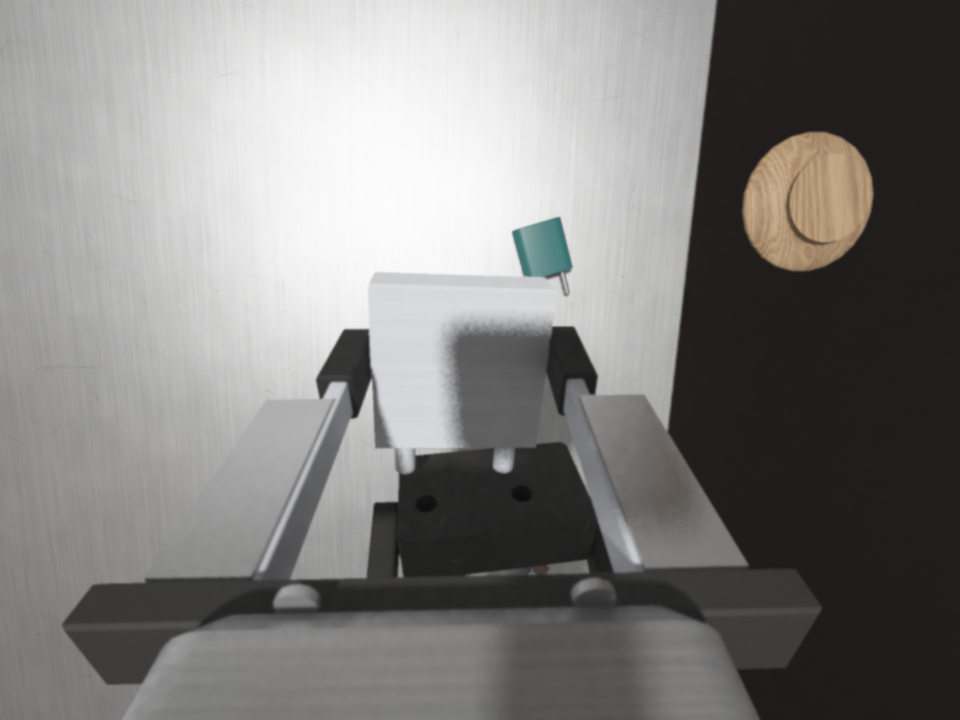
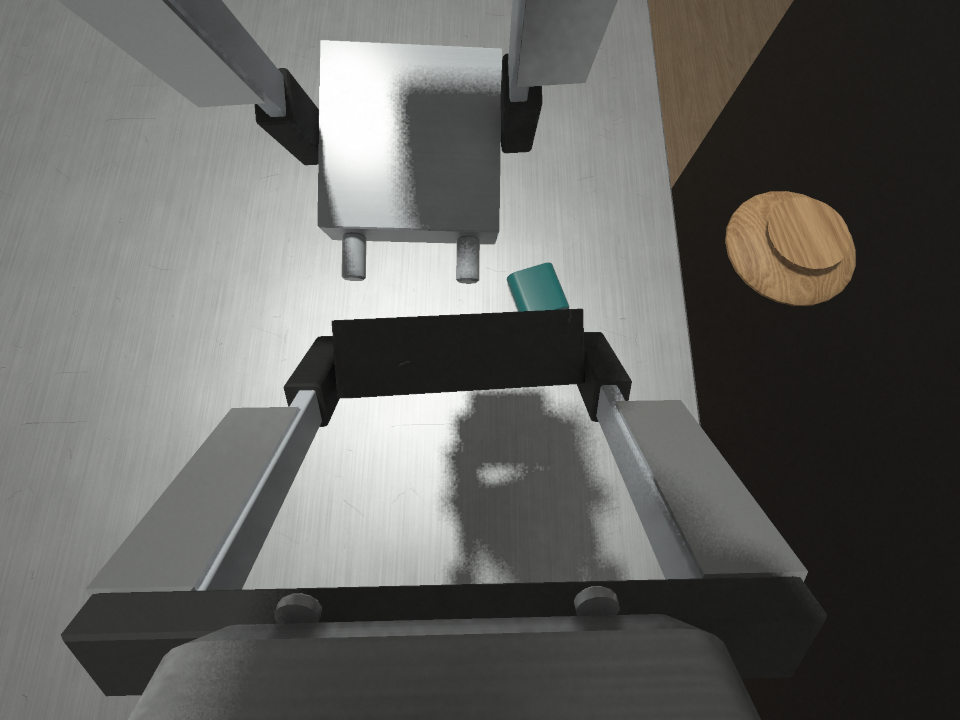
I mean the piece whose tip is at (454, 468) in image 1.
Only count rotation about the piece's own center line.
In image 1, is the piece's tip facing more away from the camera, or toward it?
away
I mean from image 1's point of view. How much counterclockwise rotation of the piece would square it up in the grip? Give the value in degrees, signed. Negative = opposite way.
-4
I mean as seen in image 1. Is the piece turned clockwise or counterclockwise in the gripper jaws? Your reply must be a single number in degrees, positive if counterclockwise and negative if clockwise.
4
